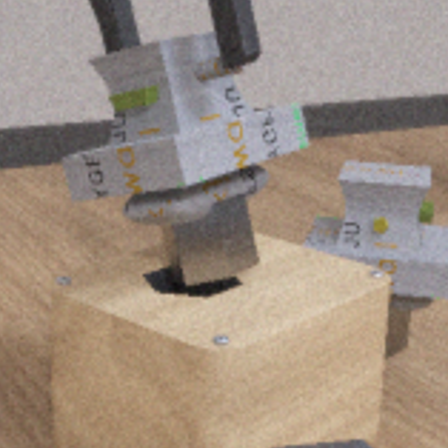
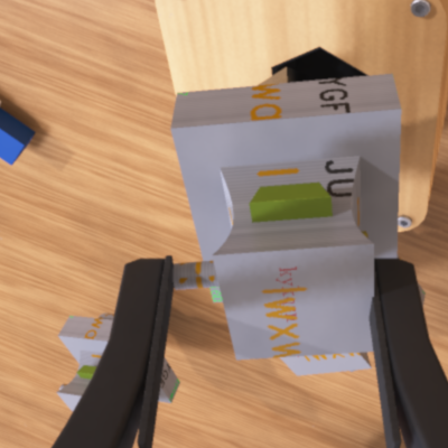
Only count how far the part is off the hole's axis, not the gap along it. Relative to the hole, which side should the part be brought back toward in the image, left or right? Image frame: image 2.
Right
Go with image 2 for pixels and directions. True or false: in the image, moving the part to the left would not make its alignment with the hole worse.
False
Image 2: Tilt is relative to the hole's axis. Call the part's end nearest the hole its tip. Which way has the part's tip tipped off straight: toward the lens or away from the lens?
Away from the lens, by 9°.
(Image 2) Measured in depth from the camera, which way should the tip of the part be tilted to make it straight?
Toward the camera
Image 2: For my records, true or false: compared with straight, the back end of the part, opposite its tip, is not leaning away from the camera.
True
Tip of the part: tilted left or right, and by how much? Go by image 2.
Left by 15°
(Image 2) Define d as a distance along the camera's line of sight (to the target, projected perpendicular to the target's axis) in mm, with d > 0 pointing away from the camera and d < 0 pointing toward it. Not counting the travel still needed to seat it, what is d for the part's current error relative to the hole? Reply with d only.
4.1
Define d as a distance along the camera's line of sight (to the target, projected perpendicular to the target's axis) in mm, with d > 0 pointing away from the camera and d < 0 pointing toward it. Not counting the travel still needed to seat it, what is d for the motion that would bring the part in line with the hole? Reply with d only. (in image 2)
-4.1
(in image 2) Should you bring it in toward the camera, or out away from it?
In toward the camera
